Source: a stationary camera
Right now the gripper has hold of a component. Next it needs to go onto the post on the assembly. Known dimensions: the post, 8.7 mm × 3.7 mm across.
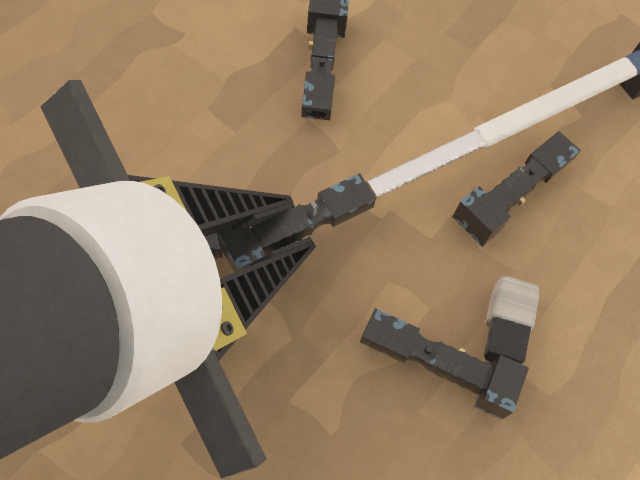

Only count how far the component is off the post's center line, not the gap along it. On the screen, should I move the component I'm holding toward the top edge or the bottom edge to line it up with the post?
bottom
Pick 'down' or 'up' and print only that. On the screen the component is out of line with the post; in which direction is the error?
up
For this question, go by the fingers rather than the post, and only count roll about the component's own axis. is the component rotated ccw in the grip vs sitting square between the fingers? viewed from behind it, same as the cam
yes
